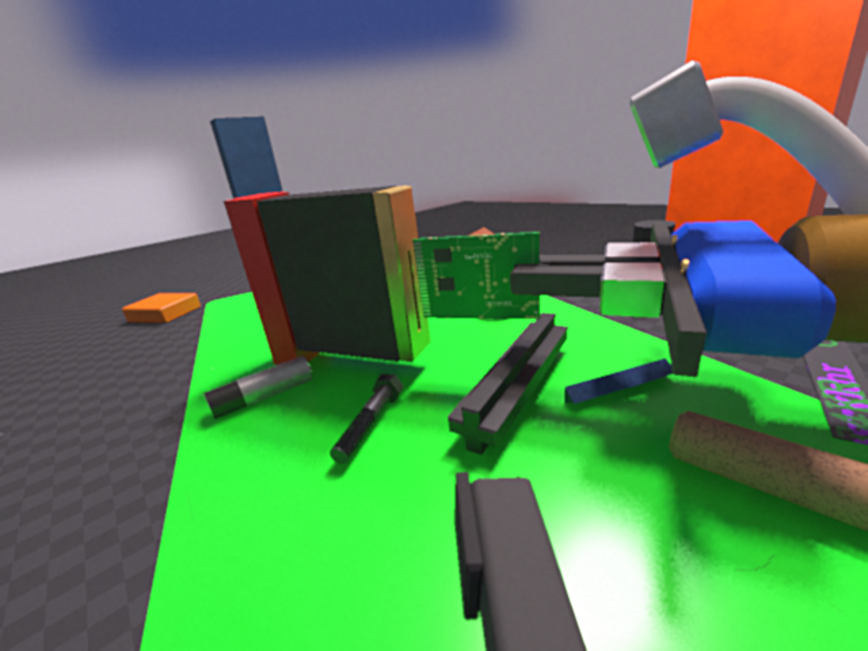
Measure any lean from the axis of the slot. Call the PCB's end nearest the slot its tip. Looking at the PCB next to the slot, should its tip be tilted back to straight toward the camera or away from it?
Its tip should be tilted back away from the camera.
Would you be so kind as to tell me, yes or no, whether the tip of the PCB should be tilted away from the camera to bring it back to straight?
Yes
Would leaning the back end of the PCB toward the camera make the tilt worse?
No
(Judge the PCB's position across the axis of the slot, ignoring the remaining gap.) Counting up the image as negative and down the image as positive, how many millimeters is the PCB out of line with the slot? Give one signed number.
-5.8 mm
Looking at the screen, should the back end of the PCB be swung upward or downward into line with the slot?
downward
